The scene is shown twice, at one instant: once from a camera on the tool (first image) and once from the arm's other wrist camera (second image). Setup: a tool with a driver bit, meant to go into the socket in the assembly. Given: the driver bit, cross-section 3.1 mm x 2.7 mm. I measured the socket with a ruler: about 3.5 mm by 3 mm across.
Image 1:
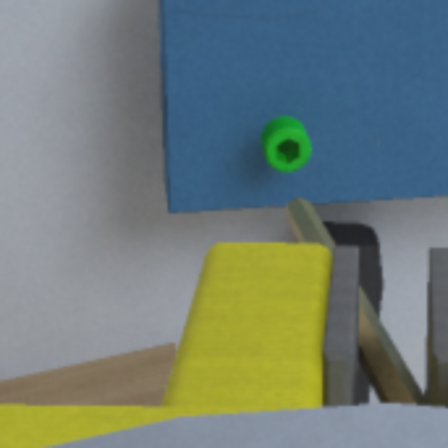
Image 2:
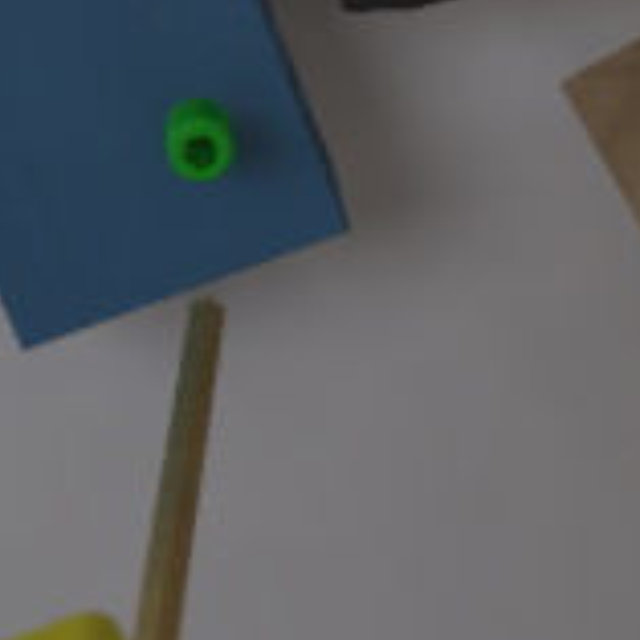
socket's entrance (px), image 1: (288, 151)
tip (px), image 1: (298, 209)
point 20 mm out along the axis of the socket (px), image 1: (310, 211)
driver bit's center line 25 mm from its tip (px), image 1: (331, 270)
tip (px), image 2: (206, 313)
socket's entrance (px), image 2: (201, 152)
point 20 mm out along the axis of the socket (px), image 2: (213, 272)
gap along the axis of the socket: 22 mm
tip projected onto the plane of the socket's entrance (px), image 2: (194, 173)
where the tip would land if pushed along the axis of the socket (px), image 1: (274, 142)
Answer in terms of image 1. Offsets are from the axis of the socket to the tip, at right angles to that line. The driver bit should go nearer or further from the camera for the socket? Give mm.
Further, 2 mm.
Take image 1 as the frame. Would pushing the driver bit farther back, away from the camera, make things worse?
No
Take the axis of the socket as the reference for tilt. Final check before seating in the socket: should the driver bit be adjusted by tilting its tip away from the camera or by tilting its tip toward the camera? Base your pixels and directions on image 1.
It should be adjusted by tilting its tip 9° toward the camera.
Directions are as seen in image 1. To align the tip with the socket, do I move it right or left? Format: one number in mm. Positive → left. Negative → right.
-1
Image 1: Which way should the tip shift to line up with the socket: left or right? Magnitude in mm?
1 mm right
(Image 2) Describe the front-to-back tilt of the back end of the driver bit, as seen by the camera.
Leaning away from the camera
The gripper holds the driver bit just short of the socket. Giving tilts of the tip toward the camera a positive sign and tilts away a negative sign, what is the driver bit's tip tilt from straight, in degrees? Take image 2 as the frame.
+3°
